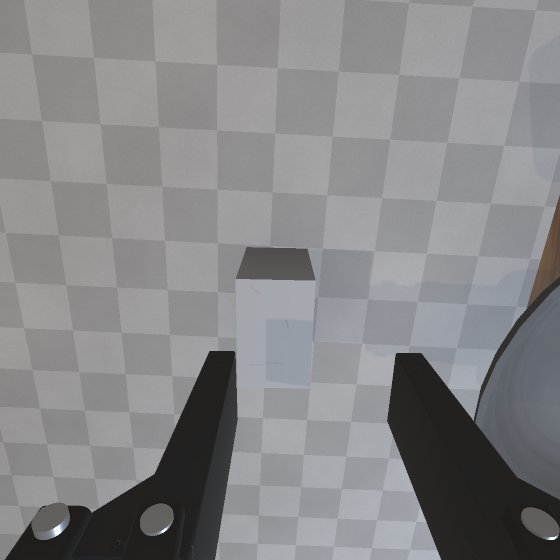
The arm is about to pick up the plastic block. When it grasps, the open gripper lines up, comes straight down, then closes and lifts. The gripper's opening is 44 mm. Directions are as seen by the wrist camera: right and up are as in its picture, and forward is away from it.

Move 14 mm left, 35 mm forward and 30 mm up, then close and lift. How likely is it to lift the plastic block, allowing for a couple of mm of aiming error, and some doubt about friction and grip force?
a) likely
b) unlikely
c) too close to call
a

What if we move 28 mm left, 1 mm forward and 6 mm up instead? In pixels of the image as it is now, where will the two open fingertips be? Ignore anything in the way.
[138, 364] and [292, 365]

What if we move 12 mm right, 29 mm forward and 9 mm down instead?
[280, 389] and [402, 390]
